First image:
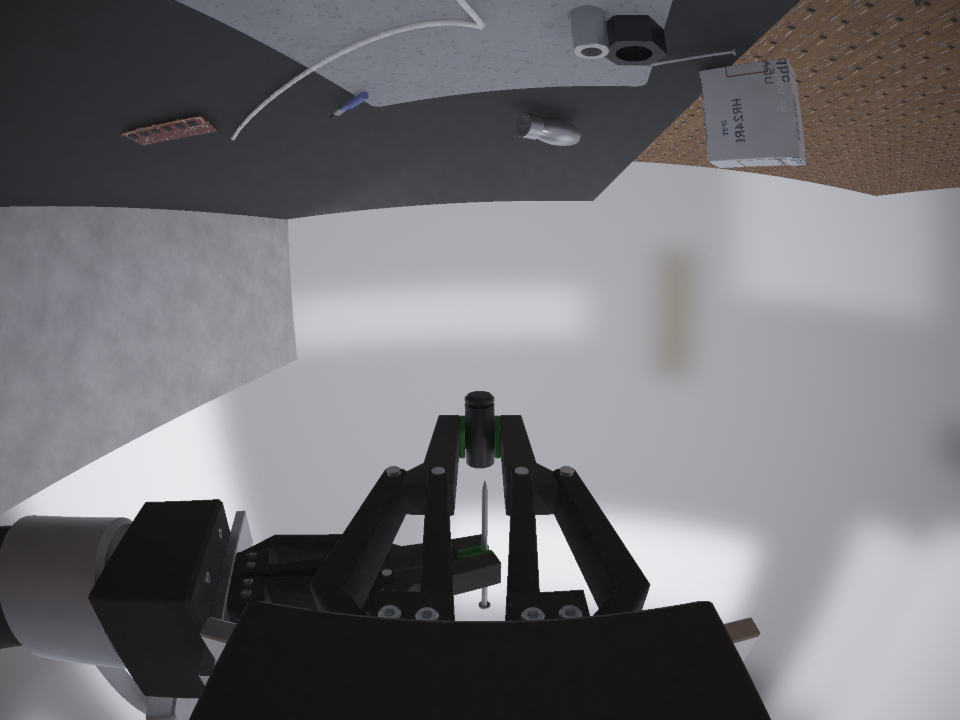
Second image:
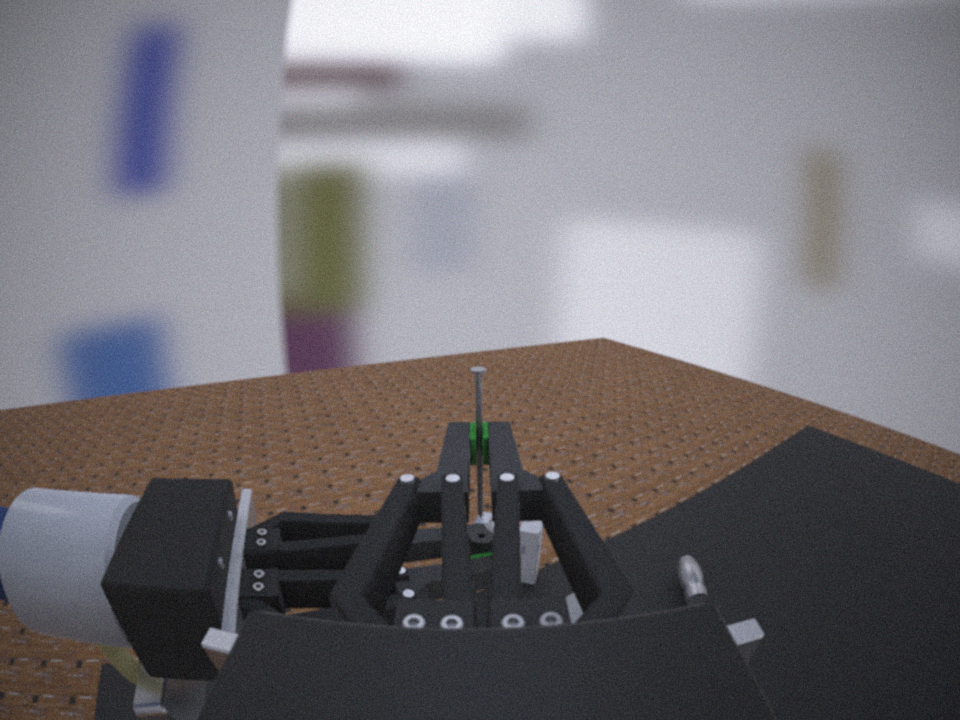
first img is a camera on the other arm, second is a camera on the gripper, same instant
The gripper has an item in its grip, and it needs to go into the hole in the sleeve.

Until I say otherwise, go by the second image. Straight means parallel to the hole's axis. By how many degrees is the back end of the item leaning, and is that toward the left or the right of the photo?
2°, toward the left.
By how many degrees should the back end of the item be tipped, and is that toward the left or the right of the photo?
2°, toward the right.
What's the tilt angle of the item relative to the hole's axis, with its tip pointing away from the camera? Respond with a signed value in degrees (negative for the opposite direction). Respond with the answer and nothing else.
1
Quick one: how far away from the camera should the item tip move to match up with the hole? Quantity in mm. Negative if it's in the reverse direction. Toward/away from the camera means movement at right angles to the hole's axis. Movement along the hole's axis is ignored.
-2
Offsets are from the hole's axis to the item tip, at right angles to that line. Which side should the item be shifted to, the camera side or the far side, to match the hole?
The camera side, 2 mm.
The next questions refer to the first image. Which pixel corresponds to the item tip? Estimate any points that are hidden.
[484, 480]
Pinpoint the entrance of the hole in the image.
[480, 462]
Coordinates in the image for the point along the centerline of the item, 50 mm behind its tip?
[484, 569]
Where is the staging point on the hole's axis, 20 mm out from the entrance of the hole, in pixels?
[481, 501]
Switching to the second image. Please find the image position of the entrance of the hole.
[481, 535]
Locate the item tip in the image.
[480, 518]
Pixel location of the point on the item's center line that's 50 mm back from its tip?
[478, 425]
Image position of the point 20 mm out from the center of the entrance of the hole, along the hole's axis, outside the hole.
[482, 502]
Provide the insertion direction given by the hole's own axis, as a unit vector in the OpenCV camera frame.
[-0.02, 0.96, 0.26]
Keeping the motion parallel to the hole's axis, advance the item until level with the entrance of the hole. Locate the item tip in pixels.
[480, 533]
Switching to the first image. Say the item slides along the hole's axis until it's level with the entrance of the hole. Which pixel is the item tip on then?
[484, 462]
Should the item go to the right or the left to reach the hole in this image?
The left
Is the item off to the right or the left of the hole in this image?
The right
